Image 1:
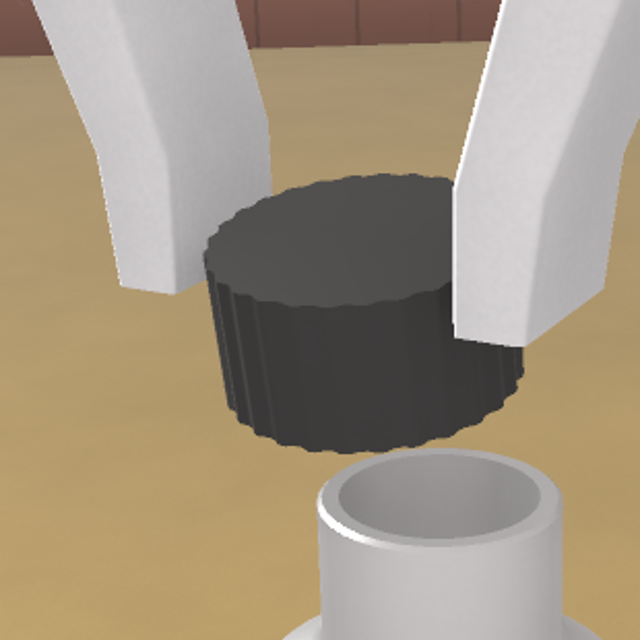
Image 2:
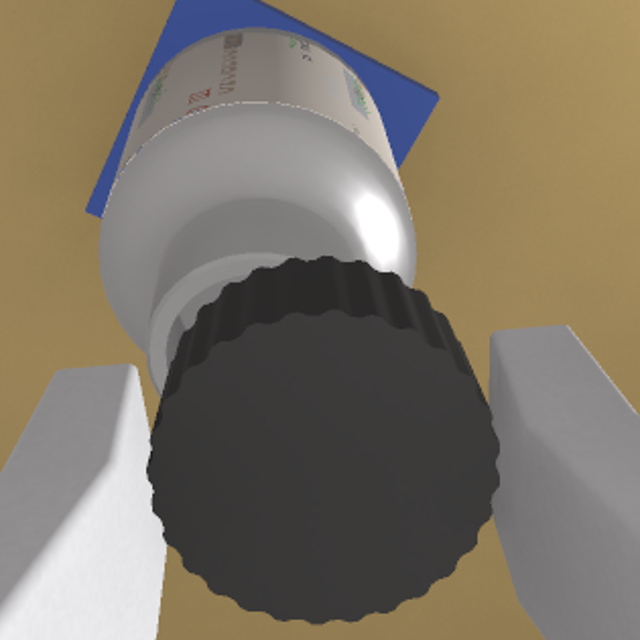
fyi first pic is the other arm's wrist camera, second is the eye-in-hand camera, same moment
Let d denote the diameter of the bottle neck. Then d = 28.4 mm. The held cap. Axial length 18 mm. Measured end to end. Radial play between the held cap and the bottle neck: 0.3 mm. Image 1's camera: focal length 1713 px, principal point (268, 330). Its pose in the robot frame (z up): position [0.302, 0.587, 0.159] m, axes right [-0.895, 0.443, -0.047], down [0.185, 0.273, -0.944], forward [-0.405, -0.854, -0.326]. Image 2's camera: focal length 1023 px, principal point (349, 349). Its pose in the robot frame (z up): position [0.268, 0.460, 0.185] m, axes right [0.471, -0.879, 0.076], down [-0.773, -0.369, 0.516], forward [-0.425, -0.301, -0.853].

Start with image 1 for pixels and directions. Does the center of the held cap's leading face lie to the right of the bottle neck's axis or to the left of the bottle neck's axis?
left
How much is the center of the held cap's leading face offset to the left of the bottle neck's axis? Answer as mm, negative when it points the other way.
7.2
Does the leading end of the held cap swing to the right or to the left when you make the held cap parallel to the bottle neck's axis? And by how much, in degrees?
left, 4 deg
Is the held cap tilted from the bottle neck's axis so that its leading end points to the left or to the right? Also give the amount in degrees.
right, 4 deg
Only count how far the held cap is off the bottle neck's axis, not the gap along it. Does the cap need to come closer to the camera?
Yes.
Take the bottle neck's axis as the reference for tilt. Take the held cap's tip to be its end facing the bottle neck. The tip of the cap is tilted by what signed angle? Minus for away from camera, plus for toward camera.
-9°
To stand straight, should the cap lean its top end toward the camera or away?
away
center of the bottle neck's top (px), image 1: (439, 494)
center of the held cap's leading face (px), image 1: (373, 374)
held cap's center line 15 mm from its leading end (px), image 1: (359, 256)
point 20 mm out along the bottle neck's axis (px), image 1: (436, 331)
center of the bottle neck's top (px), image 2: (259, 357)
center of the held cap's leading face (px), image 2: (319, 402)
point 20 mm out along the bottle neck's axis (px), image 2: (260, 453)
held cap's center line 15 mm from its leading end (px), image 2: (324, 465)
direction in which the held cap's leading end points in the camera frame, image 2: [-0.06, -0.37, 0.93]
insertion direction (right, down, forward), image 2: [-0.08, -0.52, 0.85]
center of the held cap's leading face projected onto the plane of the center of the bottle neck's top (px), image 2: (313, 336)
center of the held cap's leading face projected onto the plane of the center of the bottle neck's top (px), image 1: (376, 490)
